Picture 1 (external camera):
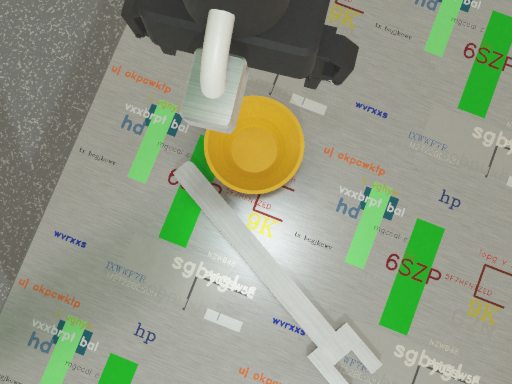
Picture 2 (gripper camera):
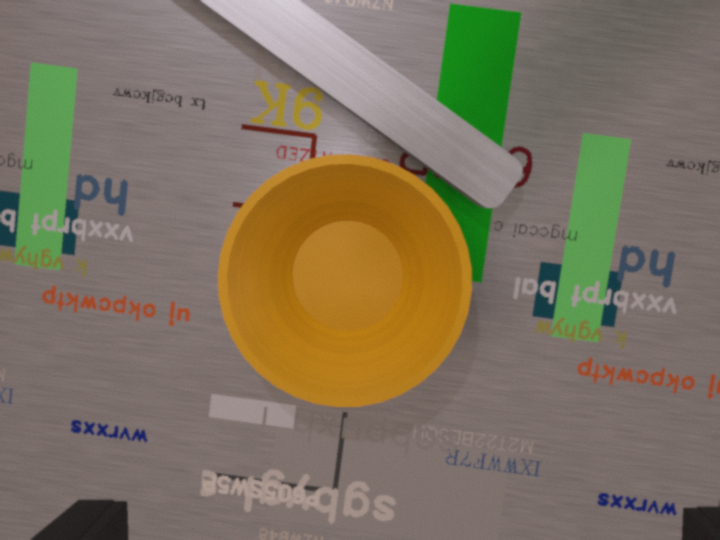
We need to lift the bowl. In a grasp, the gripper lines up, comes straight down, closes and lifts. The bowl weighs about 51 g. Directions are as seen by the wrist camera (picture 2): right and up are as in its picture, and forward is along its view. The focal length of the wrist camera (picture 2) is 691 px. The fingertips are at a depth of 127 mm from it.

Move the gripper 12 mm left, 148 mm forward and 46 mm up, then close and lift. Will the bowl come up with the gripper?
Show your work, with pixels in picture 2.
Open fingertips: [222, 278] and [476, 279]
Their height above the table: 11 mm
Way in: clear.
The fingers overlap it by 19 mm from their tips.
Width at the pads: 93 mm
Once gripped, the pads press on it head-on.
Weight: about 51 g
Center of mass: [346, 278], 1 mm horizontally from the middle of where it's gripped
The pads can hold that.
Answer: Yes

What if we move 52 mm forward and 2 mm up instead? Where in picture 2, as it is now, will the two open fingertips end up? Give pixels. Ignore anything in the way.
[196, 451] and [585, 455]

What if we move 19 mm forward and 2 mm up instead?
[158, 494] and [638, 500]
